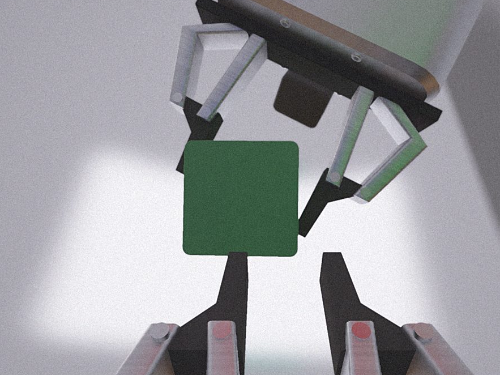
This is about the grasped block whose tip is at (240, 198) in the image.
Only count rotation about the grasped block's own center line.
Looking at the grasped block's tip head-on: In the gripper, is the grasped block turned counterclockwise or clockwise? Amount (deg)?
Counterclockwise, 26.8°
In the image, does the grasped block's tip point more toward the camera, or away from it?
Toward
